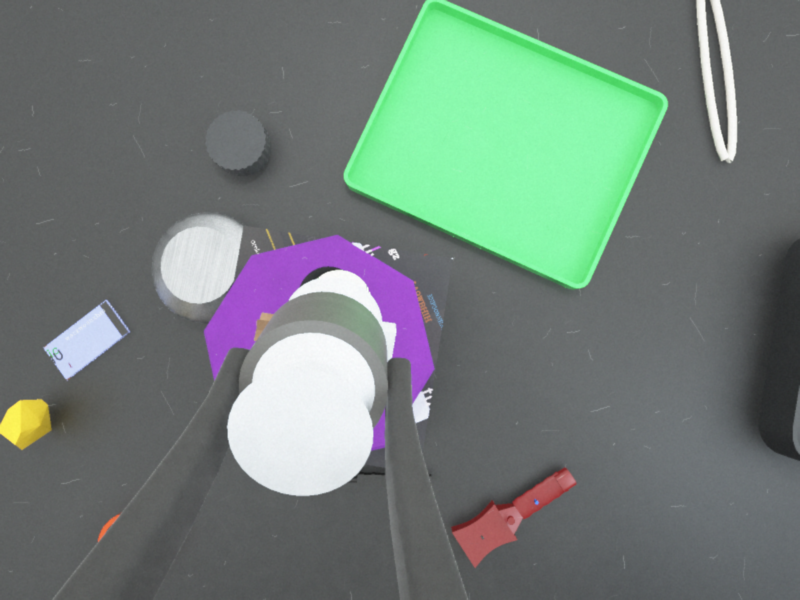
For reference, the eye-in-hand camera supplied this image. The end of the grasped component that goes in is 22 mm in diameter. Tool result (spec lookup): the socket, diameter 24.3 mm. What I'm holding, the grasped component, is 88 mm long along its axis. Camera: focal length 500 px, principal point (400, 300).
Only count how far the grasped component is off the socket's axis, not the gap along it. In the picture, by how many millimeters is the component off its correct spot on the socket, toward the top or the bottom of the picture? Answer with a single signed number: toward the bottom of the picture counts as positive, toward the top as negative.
+2.4 mm
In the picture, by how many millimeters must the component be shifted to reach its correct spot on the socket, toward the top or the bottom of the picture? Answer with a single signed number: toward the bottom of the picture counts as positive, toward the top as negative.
-2.4 mm
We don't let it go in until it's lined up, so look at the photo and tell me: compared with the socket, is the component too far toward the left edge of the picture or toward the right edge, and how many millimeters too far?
Toward the right edge, 7.7 mm
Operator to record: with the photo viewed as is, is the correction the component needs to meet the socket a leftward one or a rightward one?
Leftward
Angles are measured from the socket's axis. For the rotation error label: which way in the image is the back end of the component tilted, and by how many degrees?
Right, 3°
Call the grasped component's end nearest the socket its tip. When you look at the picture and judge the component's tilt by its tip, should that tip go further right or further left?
The tip should go further right.
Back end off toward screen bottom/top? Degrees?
Toward screen bottom, 20°
